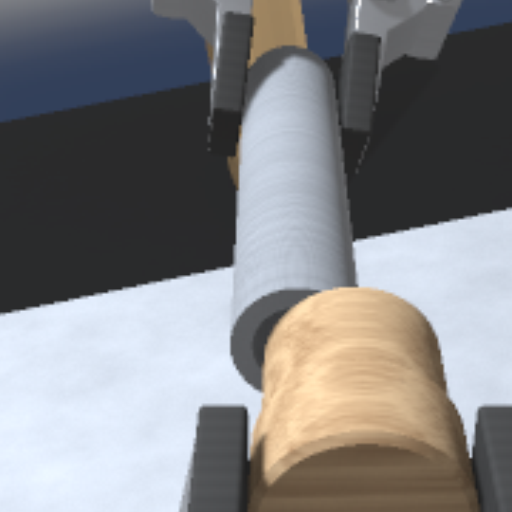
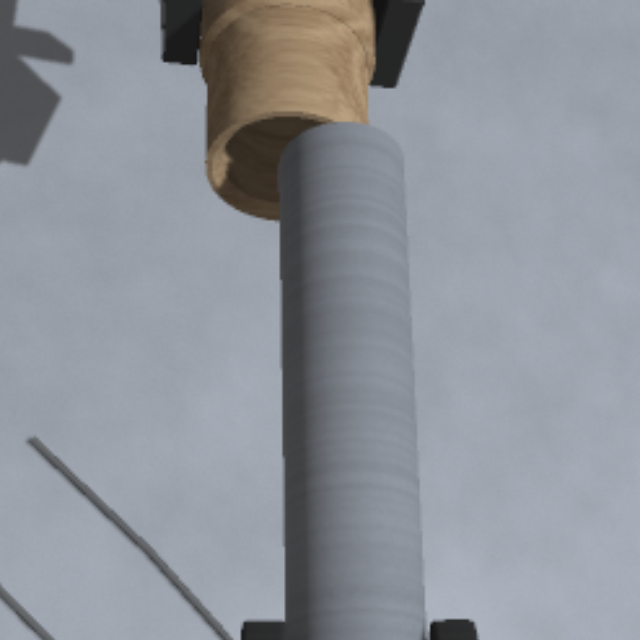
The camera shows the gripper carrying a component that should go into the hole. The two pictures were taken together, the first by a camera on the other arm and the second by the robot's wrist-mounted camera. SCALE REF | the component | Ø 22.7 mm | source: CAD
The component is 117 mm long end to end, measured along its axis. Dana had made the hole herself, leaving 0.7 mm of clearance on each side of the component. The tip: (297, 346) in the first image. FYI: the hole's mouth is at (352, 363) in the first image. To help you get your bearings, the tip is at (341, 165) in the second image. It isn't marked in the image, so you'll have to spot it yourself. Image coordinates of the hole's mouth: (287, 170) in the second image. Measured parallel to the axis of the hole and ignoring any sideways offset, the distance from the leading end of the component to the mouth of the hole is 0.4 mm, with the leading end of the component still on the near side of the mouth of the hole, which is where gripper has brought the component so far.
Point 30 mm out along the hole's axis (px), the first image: (346, 274)
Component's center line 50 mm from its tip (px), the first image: (292, 211)
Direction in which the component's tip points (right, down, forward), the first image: [0.02, 0.60, -0.80]
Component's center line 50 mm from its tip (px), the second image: (349, 418)
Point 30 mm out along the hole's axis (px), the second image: (287, 316)
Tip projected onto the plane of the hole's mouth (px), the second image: (341, 164)
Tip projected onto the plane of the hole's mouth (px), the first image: (297, 347)
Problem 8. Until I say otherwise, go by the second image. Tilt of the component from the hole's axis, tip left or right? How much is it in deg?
Left, 0.8°
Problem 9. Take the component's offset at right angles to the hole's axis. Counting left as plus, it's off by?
-9.8 mm
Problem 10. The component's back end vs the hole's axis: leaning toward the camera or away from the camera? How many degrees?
Away, 0.7°
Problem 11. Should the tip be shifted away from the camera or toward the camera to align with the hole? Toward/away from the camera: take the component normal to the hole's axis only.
Away
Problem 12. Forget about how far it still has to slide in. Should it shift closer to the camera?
No
